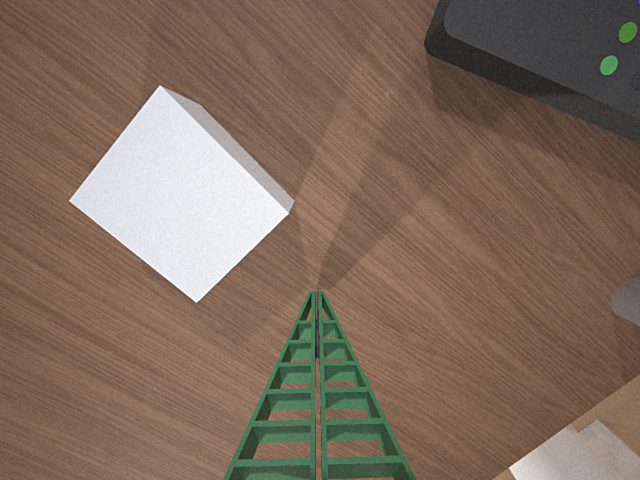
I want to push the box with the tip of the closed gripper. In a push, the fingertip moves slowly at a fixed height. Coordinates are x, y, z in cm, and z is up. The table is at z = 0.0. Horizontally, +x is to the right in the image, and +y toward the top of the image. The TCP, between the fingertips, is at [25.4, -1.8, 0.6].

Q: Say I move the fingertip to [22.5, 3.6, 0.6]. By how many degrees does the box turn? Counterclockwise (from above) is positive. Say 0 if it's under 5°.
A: 9

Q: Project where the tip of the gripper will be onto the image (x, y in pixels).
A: [259, 204]
